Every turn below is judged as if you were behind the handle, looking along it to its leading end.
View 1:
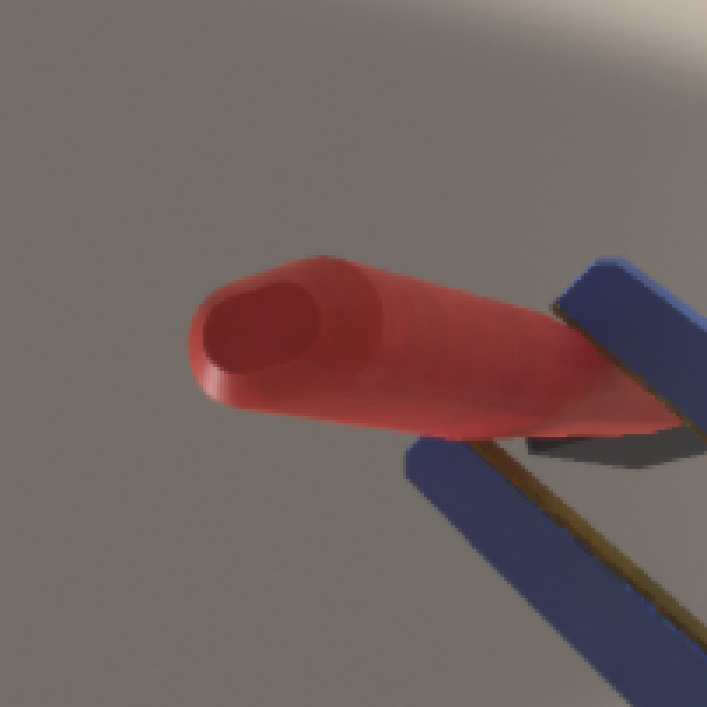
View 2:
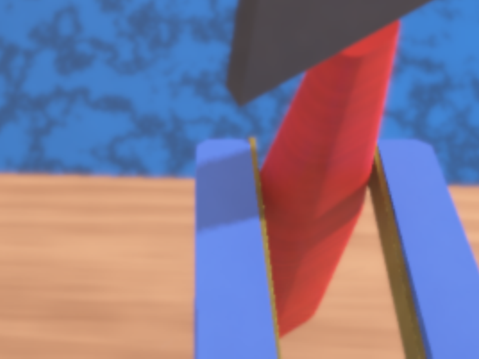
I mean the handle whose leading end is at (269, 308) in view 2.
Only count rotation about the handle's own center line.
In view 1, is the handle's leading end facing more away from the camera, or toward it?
toward

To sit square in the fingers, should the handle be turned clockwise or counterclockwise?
clockwise

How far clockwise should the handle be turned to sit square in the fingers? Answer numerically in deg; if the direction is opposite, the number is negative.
30
